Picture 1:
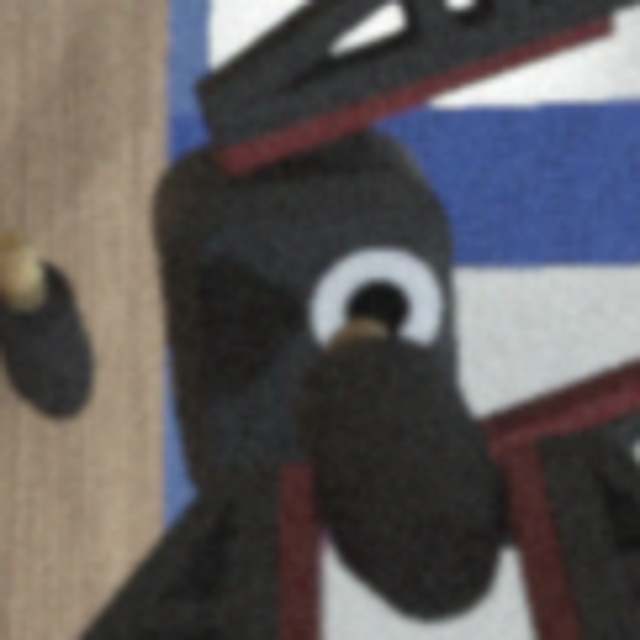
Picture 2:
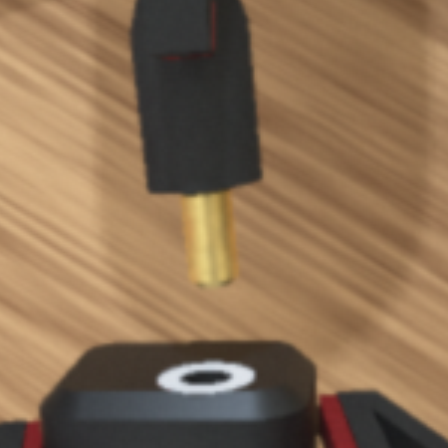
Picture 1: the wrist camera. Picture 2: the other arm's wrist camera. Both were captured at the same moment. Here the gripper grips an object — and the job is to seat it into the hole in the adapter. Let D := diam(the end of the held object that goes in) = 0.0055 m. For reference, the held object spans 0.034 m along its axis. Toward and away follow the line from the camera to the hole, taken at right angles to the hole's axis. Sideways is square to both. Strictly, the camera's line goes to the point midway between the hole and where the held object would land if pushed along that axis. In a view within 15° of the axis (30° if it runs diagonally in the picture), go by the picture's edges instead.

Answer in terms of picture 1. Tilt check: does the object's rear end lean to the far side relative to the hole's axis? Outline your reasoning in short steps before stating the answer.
Leading end at (355, 347)
30 mm back along its center line: (425, 537)
If it were straight, that would be at (425, 517)
The difference has a component of 18.3 px to the far side
At about 13.41 px/mm, that's 18.3 / 13.41 = 1.4 mm
Its rear end leans asin(1.4 / 30) = 3° that way, so its leading end points to the near side
Answer: yes
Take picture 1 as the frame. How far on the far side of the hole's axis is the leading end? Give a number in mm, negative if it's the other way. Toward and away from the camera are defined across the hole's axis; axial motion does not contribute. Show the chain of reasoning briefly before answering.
Picture 1: leading end at (355, 347), hole at (377, 310)
Picture 2: leading end at (214, 284), hole at (206, 377)
Let g be the gap along the axis, d the offset away from picture 1's camera, and s the offset to the right in picture 1
s ≈ -2.8 mm
In picture 1 it looks 1.9 mm out along the axis: 0.39 g + 0.92 d + 0.02 s = 1.9
In picture 2 it looks 10.3 mm out along the axis: 0.95 g - 0.04 d - 0.3 s = 10.3
Solving: g = 9.9 mm, d = -2.1 mm
Answer: -2.1
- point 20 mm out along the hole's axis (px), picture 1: (421, 405)
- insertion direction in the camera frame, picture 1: [-0.13, -0.41, 0.90]
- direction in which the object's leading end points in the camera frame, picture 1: [-0.13, -0.45, 0.88]
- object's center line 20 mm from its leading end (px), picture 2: (196, 98)
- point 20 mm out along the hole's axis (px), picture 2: (195, 196)
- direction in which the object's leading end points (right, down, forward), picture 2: [0.13, 0.95, 0.29]
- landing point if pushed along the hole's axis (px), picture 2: (219, 368)
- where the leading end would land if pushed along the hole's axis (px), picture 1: (337, 303)
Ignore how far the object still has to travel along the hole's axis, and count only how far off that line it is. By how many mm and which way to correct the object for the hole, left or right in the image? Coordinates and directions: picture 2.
1.5 mm left
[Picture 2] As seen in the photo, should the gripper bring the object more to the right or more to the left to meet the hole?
It should bring it more to the left.
